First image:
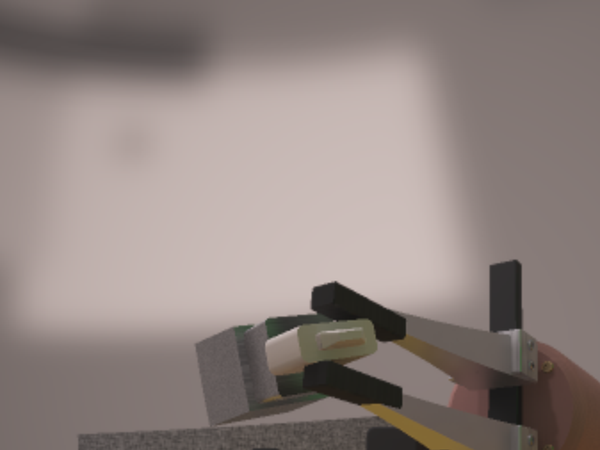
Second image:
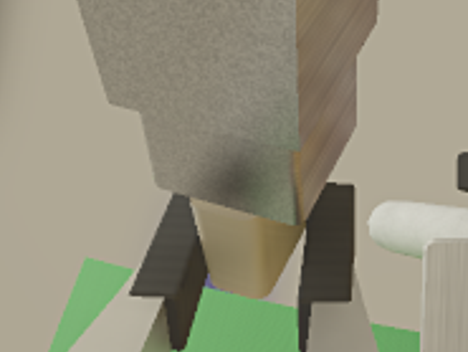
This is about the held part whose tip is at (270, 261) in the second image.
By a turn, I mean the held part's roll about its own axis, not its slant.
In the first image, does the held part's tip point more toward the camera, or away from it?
Toward

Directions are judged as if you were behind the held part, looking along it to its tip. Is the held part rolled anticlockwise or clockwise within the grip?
Clockwise
